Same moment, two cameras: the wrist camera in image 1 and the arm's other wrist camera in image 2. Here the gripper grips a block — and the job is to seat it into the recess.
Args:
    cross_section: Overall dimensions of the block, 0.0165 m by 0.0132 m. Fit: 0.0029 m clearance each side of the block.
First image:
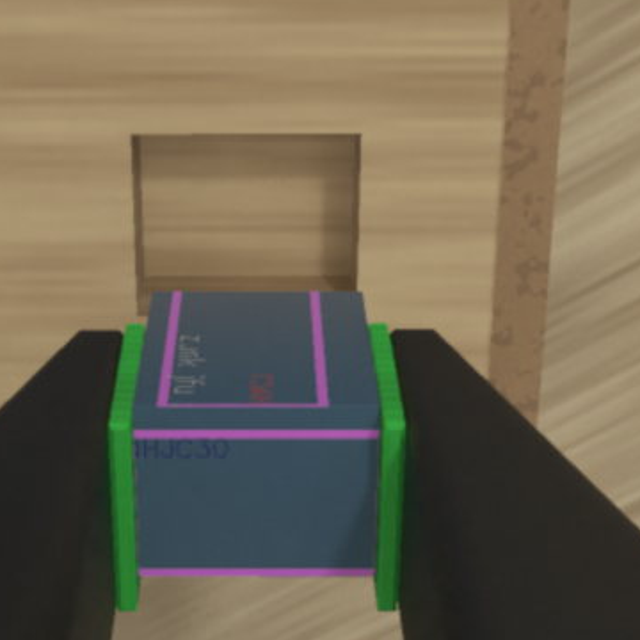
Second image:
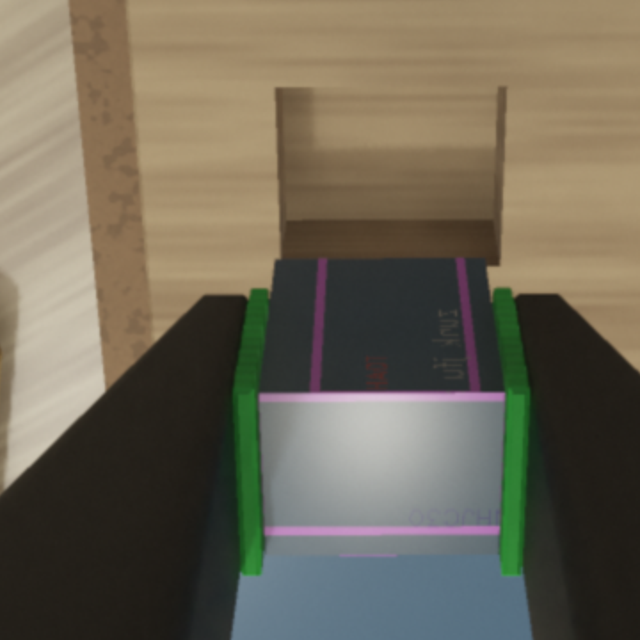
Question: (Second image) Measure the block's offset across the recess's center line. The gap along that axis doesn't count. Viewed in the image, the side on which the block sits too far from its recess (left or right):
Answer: Left
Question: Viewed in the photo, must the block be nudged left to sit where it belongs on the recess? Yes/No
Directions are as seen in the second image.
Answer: No
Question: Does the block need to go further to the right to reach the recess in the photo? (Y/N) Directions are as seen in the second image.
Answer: Y
